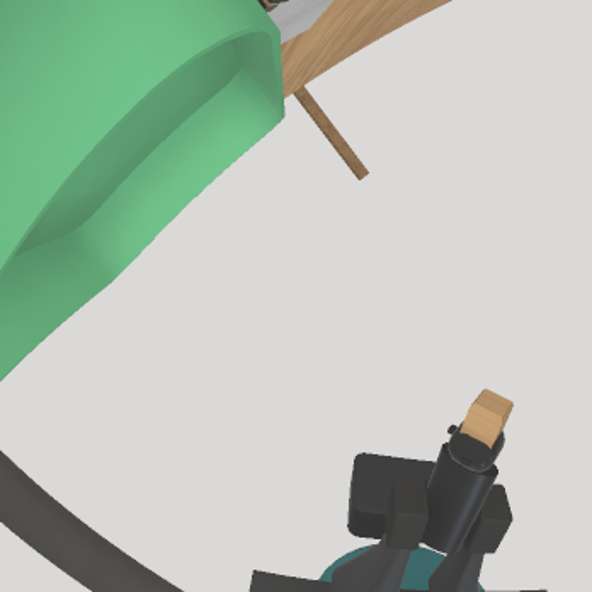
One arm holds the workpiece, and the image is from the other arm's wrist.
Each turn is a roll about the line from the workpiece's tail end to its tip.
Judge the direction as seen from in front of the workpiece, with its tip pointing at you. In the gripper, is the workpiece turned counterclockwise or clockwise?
clockwise
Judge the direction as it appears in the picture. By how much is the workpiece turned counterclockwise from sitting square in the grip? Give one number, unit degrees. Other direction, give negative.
-32
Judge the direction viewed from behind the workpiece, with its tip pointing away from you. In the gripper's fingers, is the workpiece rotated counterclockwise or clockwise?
counterclockwise
